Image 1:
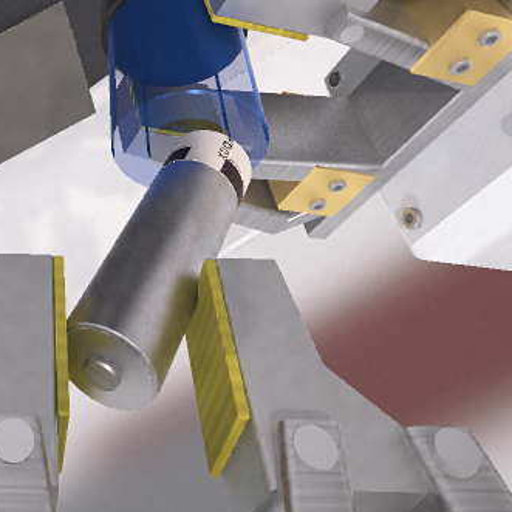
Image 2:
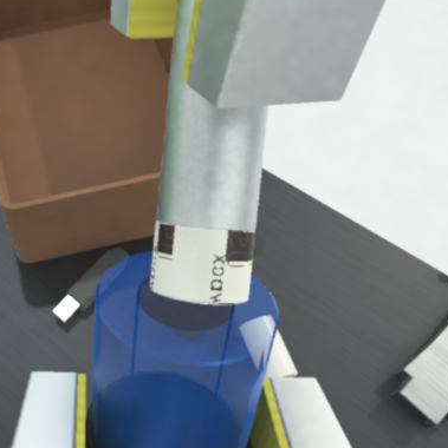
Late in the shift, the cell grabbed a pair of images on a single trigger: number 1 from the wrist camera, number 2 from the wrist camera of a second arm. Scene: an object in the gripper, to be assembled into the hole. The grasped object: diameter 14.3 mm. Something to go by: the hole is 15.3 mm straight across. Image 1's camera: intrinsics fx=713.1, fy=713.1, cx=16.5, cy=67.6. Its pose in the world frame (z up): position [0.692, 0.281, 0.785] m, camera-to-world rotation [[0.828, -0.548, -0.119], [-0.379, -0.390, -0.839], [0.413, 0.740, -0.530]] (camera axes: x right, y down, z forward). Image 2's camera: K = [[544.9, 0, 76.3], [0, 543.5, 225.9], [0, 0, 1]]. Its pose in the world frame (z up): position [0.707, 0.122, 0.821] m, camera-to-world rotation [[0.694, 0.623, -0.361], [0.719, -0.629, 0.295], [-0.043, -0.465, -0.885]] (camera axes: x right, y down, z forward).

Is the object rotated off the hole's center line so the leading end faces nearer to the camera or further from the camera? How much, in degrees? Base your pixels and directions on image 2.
Nearer, 28°
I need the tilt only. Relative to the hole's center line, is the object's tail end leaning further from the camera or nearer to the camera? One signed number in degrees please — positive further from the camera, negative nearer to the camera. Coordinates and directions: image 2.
28
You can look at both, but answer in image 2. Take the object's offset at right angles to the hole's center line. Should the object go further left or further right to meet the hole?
left
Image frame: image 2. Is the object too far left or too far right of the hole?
right
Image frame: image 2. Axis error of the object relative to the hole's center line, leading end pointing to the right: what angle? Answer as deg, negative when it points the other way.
3
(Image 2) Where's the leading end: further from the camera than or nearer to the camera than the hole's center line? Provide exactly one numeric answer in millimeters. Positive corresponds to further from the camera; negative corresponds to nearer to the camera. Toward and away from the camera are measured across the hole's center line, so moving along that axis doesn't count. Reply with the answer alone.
-3
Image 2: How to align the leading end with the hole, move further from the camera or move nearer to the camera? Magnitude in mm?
Further, 3 mm
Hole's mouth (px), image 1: [189, 147]
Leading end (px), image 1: [211, 163]
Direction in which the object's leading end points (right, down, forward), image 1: [0.48, -0.42, 0.77]
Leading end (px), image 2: [197, 295]
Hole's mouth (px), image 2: [185, 298]
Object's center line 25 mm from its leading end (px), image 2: [214, 126]
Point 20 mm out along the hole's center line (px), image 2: [201, 185]
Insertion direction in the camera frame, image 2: [-0.01, 0.85, 0.52]
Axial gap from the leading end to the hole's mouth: 3 mm
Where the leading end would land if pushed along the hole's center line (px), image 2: [195, 313]
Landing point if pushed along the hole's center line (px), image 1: [209, 149]
